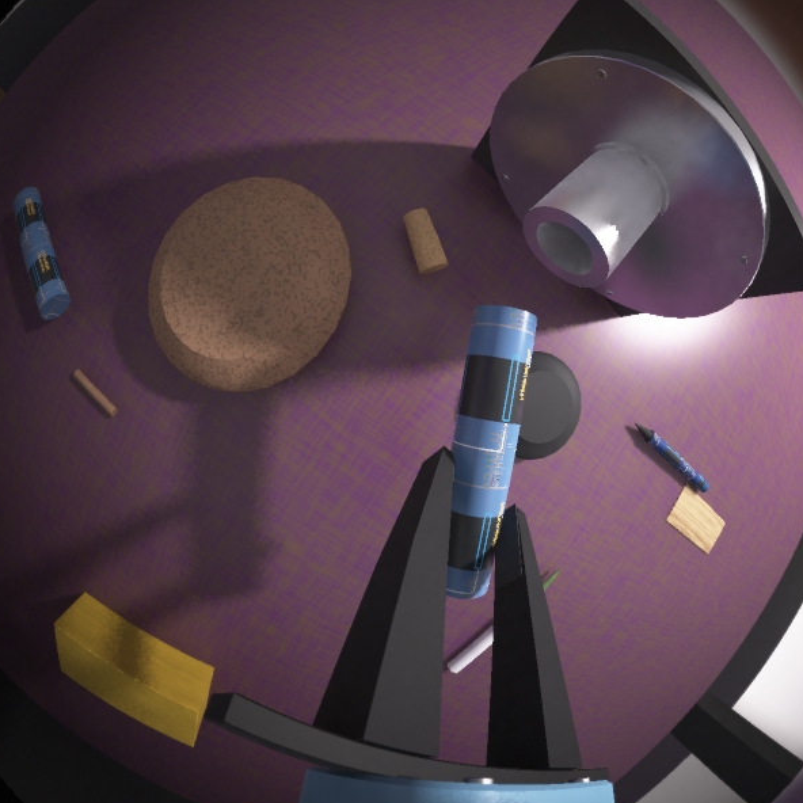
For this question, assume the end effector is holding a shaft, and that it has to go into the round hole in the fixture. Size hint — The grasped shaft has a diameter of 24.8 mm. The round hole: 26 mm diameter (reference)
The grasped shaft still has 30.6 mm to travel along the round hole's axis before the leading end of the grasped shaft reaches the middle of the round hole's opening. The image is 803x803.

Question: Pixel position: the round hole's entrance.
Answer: (564, 249)
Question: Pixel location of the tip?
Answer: (505, 314)
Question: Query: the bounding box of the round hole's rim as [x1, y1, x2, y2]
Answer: [536, 221, 593, 274]
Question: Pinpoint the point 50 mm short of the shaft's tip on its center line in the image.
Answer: (484, 441)
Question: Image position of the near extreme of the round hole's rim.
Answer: (577, 234)
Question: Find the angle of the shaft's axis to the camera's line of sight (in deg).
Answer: 77 degrees
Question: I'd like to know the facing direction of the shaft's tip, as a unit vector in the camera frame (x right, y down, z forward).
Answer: [0.17, -0.99, -0.02]
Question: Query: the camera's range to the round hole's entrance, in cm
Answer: 14.8 cm
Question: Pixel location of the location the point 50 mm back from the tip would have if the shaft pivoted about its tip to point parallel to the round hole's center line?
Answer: (419, 410)
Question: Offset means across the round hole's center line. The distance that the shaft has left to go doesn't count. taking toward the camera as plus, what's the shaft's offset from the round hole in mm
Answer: -15.6 mm
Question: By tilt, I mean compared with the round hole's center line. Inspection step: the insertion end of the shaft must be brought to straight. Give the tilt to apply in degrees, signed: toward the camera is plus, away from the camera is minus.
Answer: -6°
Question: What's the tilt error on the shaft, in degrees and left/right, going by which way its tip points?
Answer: 32° left
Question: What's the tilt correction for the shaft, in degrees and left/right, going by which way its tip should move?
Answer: 32° right
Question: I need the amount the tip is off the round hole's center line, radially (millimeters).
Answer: 15.6 mm
